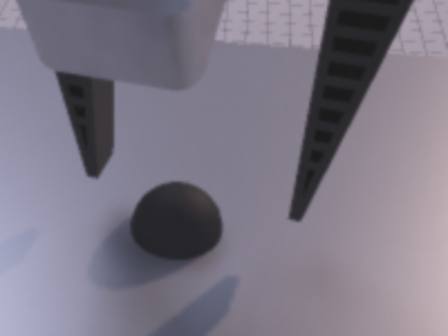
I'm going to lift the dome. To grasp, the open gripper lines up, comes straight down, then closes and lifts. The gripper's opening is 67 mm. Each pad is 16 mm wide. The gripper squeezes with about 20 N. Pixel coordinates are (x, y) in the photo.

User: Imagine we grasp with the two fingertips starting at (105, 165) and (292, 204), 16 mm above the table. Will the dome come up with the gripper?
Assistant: No
